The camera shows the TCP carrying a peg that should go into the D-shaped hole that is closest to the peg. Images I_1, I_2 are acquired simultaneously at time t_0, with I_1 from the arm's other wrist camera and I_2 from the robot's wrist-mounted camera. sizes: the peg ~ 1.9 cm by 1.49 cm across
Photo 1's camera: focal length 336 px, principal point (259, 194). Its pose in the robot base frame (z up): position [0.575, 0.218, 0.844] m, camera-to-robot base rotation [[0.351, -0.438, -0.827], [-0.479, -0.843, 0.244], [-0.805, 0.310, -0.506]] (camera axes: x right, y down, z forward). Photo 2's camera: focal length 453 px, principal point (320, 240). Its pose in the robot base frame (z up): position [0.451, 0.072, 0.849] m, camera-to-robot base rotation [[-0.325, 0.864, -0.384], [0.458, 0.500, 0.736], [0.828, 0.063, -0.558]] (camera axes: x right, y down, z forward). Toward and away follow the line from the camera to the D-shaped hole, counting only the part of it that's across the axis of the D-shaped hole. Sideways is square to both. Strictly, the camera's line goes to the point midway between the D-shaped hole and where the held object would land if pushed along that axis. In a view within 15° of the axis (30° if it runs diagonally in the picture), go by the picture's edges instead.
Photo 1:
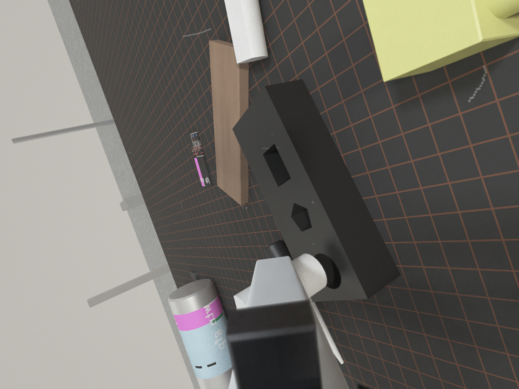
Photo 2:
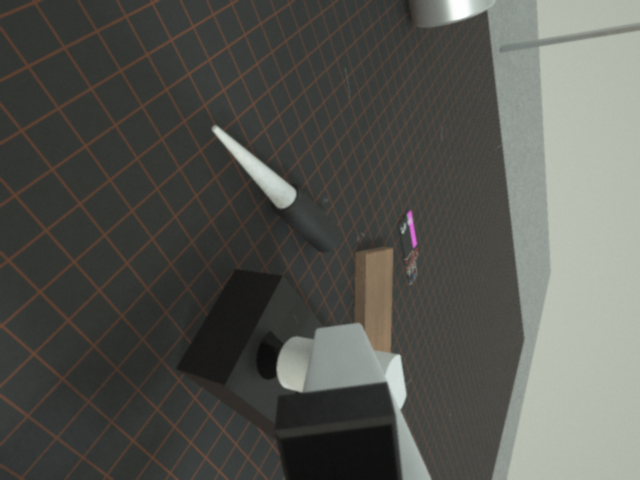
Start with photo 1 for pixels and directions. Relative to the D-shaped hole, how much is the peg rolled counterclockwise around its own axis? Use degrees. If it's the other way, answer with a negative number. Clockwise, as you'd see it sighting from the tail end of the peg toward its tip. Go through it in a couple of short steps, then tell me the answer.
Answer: Across its tip, its midline runs from (310, 254) to (315, 286)
Matched to the D-shaped hole, that would run from (303, 253) to (321, 288)
So it's rolled about 30° clockwise
Answer: -30

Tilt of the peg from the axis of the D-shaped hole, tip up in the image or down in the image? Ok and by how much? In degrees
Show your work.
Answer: Tip at (312, 271)
10 mm back along its center line: (297, 280)
If it were straight, that would be at (297, 279)
The difference has a component of 0.8 px down in the image
At about 2.15 px/mm, that's 0.8 / 2.15 = 0.4 mm
Its tail end leans asin(0.4 / 10) = 2° that way, so its tip points up in the image
Answer: 2 degrees up
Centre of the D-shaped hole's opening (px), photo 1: (326, 271)
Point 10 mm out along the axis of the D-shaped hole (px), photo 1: (312, 279)
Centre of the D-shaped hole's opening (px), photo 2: (273, 353)
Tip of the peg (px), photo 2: (293, 362)
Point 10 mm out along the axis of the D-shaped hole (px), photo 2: (294, 359)
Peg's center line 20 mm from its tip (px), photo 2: (338, 372)
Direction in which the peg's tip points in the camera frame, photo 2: [-0.82, -0.02, 0.57]
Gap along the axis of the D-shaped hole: 7.6 mm
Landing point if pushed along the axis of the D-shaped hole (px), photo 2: (277, 358)
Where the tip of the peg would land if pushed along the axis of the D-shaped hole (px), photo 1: (323, 264)

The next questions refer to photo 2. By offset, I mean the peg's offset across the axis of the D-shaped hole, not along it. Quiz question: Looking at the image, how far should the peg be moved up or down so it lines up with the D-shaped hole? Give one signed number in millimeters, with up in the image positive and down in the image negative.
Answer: +1.2 mm

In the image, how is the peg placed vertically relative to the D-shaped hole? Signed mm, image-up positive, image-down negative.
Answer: -1.2 mm
